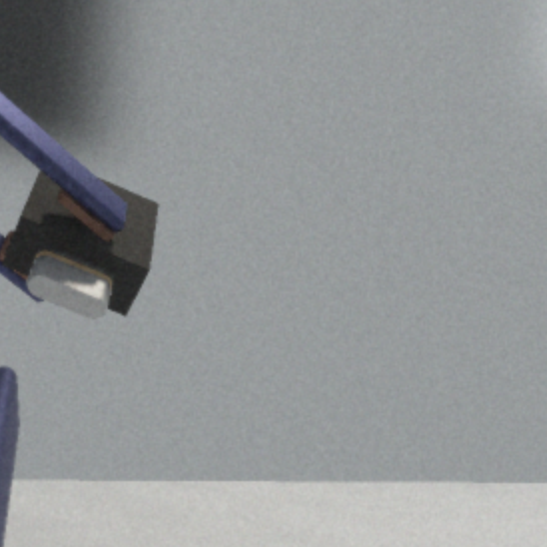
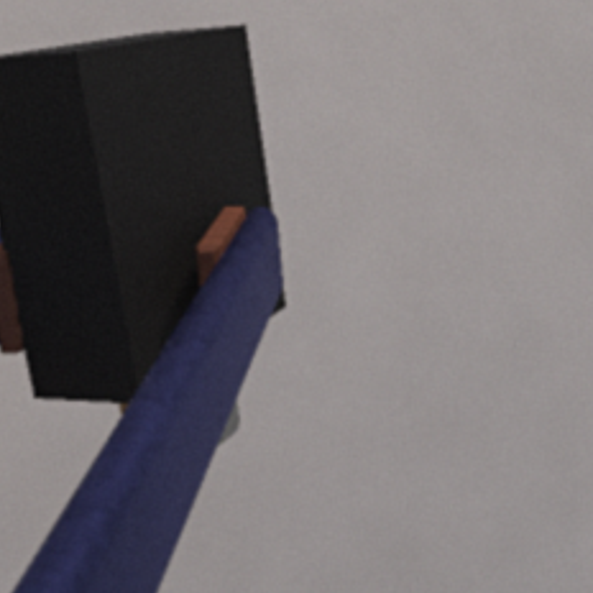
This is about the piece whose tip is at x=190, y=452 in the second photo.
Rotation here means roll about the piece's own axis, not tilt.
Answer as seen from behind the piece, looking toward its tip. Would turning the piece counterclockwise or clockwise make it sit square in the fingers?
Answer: counterclockwise
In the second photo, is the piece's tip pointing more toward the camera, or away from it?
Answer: away
